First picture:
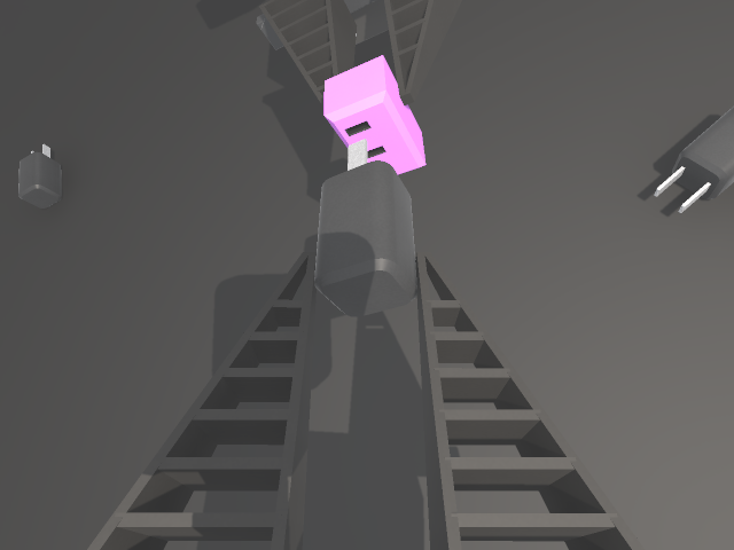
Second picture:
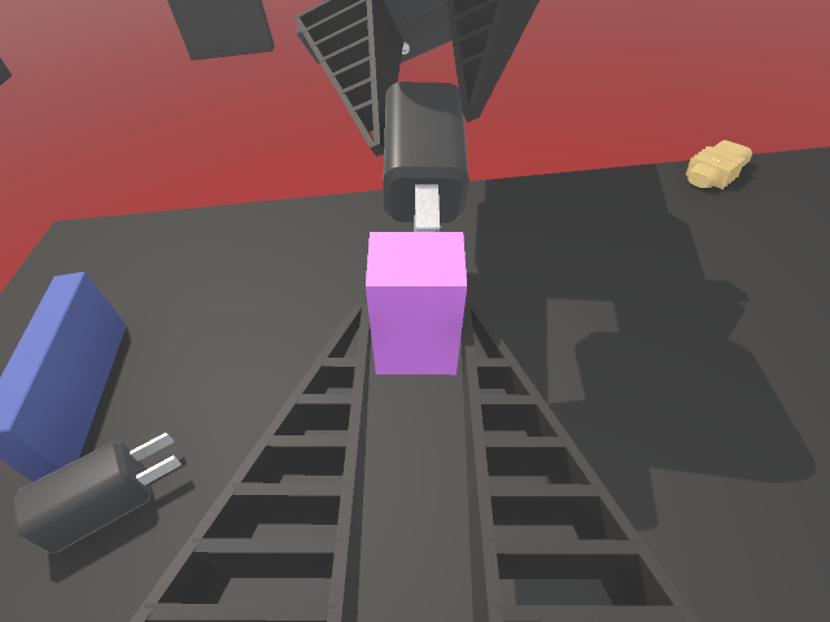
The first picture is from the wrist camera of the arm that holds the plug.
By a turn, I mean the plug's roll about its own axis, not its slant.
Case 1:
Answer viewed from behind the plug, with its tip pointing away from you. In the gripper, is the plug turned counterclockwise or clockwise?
counterclockwise

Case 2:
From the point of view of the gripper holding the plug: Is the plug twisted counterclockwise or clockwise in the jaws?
counterclockwise

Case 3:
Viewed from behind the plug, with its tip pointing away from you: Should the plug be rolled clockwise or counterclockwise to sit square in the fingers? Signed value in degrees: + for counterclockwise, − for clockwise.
-27

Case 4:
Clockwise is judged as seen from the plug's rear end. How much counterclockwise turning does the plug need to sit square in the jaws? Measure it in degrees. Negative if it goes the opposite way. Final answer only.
-27
